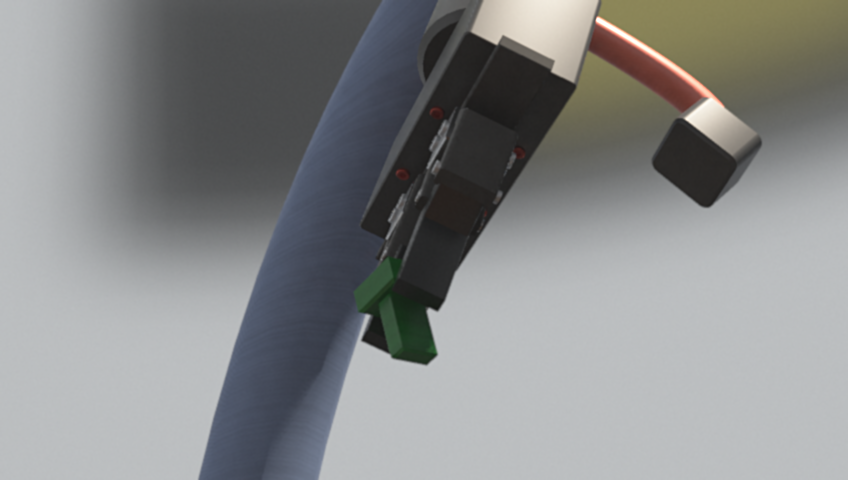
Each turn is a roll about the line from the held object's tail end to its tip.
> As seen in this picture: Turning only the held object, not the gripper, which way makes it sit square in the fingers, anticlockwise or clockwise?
Anticlockwise
